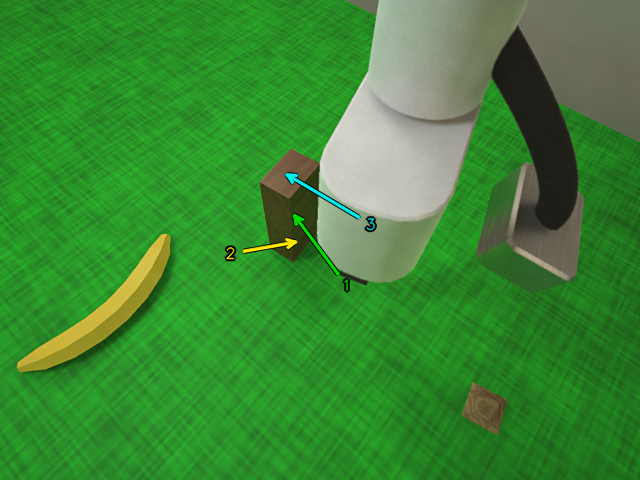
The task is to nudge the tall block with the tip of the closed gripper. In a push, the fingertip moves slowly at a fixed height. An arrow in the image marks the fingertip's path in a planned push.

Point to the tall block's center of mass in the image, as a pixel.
(292, 210)

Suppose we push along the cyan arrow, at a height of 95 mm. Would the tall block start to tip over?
Yes.
